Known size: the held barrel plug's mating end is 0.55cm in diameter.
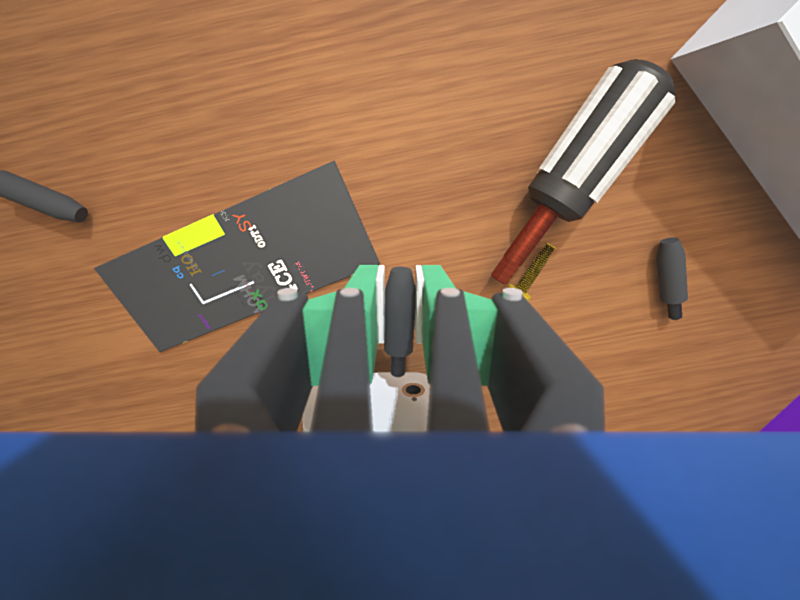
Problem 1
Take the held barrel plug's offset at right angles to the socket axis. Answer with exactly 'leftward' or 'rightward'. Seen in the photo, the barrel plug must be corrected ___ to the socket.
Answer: rightward
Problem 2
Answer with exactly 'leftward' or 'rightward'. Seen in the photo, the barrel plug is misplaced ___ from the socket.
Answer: leftward
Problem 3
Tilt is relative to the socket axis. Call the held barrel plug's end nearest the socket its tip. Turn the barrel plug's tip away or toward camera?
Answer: toward
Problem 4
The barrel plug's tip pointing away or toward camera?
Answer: away
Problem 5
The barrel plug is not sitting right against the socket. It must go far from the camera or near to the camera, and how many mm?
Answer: Far from the camera, by 3 mm.
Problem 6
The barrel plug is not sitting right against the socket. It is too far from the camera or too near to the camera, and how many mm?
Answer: Too near to the camera, by 3 mm.
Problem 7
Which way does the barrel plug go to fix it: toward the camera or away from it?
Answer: Away from the camera, 3 mm.
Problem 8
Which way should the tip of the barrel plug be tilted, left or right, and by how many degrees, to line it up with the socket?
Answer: Right, 1.8 degrees
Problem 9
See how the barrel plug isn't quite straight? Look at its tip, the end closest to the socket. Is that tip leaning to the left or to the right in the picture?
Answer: Left
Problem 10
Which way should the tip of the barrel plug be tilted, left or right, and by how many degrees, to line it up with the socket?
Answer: Right, 1.8 degrees
